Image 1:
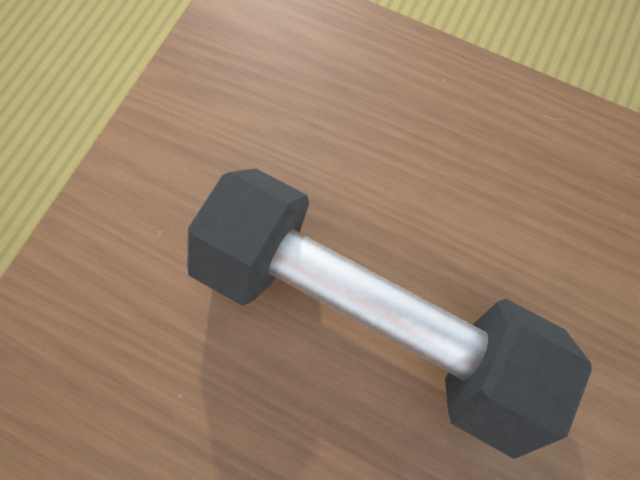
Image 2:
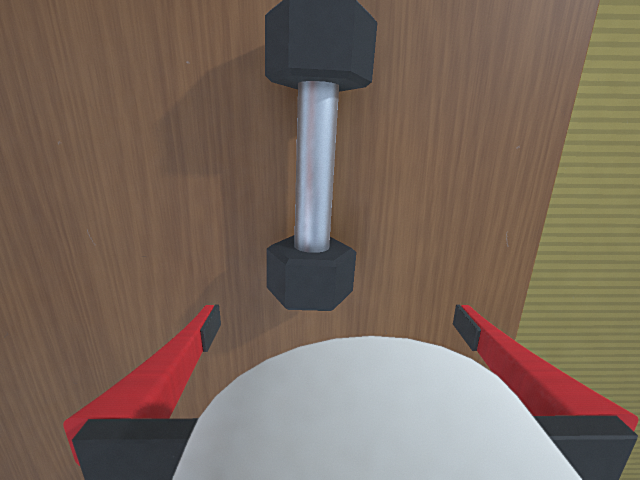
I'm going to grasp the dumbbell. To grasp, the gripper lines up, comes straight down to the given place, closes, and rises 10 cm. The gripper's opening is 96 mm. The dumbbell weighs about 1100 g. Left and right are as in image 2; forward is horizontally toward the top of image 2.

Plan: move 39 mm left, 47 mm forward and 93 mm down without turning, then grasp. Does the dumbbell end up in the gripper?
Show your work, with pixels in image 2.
Open fingertips: [193, 172] and [342, 173]
Their height above the table: 22 mm
Way in: clear.
The fingers overlap it by 16 mm from their tips.
Width at the pads: 23 mm
Once gripped, the pads press on it head-on.
Weight: about 1100 g
Center of mass: [314, 172], 1 mm horizontally from the middle of where it's gripped
The pads can hold that.
Answer: Yes.

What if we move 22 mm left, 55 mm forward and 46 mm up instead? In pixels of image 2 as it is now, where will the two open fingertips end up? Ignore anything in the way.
[23, 207] and [478, 210]

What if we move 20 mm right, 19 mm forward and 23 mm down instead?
[274, 251] and [480, 251]

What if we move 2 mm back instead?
[220, 318] and [453, 318]
